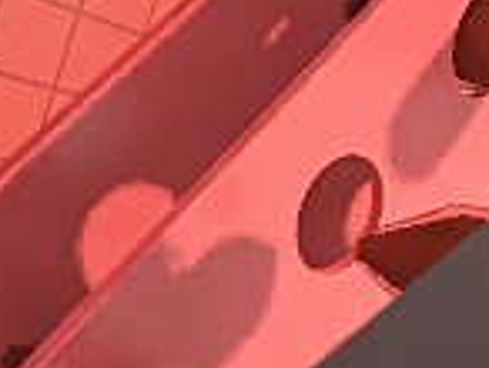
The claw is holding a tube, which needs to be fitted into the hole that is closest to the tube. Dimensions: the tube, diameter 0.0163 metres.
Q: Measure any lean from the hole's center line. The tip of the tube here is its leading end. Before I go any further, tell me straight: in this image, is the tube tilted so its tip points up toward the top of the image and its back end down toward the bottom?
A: No

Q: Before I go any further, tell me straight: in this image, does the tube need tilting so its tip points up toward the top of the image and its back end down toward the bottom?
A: Yes

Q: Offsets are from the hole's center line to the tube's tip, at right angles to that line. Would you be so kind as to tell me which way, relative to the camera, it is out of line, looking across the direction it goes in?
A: Toward the camera

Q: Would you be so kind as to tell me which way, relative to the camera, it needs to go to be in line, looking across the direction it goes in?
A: Away from the camera

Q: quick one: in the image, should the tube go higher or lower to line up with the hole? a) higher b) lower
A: a

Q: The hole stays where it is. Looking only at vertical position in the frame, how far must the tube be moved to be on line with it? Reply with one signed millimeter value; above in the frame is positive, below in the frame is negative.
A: +3.3 mm

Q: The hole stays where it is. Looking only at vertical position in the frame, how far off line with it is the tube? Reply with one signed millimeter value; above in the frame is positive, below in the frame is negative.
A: -3.3 mm
